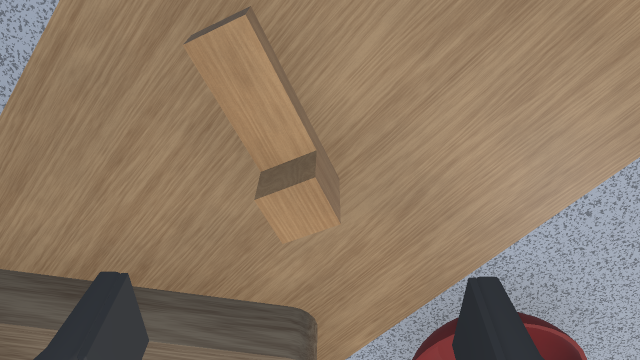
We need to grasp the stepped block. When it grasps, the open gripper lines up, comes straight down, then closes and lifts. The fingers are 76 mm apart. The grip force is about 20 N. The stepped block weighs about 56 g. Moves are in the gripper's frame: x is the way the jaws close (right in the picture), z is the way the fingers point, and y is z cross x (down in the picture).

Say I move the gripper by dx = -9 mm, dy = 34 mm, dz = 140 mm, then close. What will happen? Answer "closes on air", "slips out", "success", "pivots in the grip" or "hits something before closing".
slips out
